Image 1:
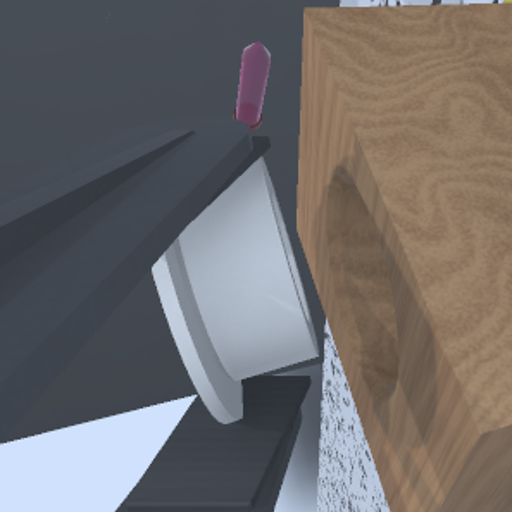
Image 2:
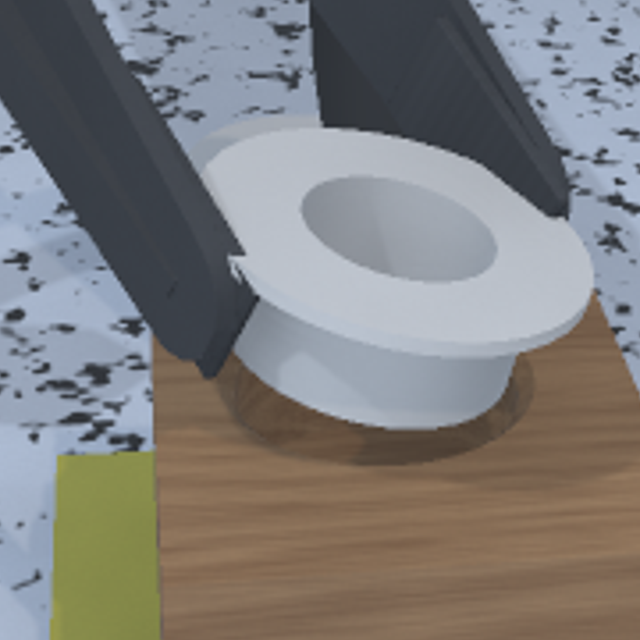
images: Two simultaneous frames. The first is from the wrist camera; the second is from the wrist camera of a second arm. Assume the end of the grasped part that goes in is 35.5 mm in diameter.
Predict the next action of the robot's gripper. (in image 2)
Swing the grasped part's tail end 12° left, pivoting on its leading end. Shift the grasped part 1 mm right and 8 mm to the far side. Then push it straight in.

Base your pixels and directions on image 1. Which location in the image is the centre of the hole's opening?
(358, 288)

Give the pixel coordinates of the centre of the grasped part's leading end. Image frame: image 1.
(290, 256)

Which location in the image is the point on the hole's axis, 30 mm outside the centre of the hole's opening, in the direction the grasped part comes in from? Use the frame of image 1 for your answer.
(169, 327)

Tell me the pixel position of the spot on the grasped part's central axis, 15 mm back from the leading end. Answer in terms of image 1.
(198, 280)

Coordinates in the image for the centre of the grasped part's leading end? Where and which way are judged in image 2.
(368, 341)

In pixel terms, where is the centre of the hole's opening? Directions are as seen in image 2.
(377, 375)

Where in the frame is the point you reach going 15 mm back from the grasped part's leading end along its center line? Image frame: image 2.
(397, 237)

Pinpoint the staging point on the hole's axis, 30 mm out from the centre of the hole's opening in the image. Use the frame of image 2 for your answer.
(385, 165)

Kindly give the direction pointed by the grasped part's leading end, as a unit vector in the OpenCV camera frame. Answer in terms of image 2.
[-0.29, 0.84, 0.45]

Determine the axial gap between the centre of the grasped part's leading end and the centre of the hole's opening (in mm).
10 mm

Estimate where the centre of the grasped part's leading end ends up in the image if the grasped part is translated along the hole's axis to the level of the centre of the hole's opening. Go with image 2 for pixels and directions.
(366, 408)

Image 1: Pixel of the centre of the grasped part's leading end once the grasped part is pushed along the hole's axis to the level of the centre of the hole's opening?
(347, 246)

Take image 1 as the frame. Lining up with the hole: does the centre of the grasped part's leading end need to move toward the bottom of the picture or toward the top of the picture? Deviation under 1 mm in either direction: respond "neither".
down

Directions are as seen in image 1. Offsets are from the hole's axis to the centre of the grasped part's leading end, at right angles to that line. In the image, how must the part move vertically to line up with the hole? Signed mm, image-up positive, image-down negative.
-8 mm
